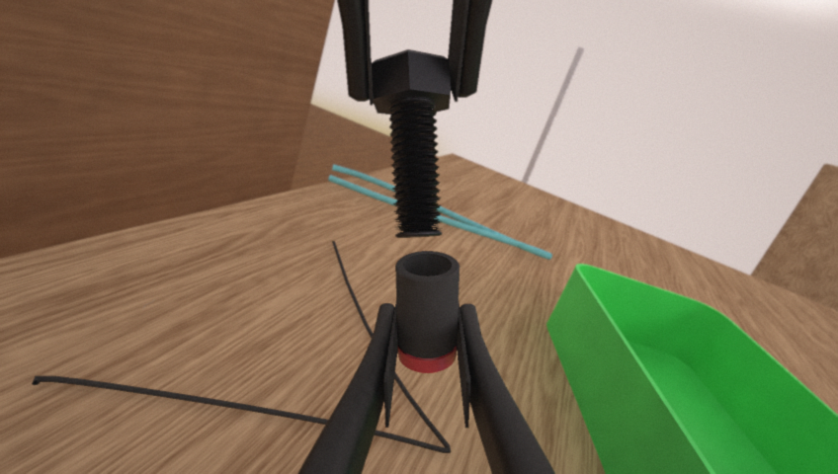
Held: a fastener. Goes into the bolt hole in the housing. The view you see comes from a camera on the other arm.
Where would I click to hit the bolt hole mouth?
(427, 264)

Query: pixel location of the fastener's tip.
(418, 236)

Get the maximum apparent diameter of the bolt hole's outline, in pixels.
48

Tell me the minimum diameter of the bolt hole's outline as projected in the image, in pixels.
23

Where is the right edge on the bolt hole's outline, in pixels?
(451, 264)

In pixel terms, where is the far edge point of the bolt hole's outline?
(427, 253)

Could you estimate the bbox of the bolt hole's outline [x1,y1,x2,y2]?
[403, 253, 451, 276]

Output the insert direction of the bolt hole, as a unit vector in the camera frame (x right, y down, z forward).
[0.00, 0.91, 0.42]

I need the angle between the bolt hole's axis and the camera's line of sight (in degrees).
62.1

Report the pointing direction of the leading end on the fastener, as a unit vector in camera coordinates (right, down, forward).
[0.05, 1.00, -0.03]

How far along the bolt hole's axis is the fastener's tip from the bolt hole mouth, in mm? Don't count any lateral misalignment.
10 mm

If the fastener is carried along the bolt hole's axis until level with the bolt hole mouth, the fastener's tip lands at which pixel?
(419, 271)

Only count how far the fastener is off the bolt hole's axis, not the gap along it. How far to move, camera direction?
4 mm away from the camera.

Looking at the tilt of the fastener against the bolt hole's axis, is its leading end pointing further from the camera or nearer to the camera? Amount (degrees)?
26.7° nearer

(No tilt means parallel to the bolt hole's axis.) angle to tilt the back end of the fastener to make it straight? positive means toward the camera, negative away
+26.7°

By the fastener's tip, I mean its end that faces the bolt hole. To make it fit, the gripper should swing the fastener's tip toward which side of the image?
Left

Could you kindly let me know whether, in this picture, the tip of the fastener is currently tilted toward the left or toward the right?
The tip is tilted toward the right.
